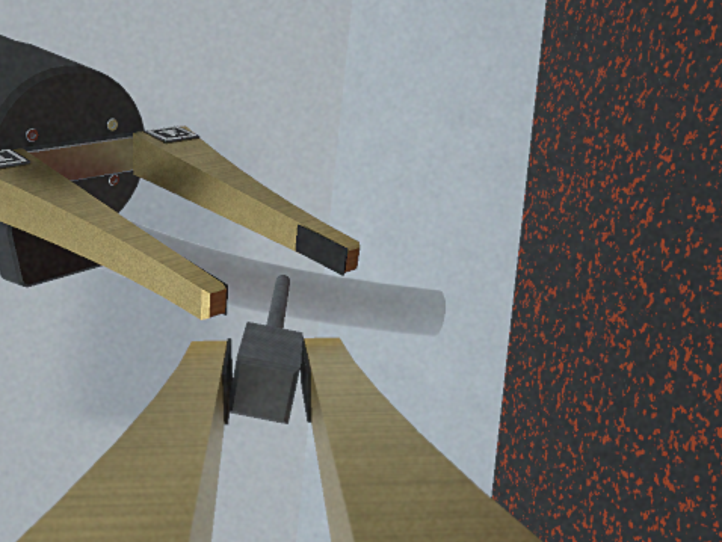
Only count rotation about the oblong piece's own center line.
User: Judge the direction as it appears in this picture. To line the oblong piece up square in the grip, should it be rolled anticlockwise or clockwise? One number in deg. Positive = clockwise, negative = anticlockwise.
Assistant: -12
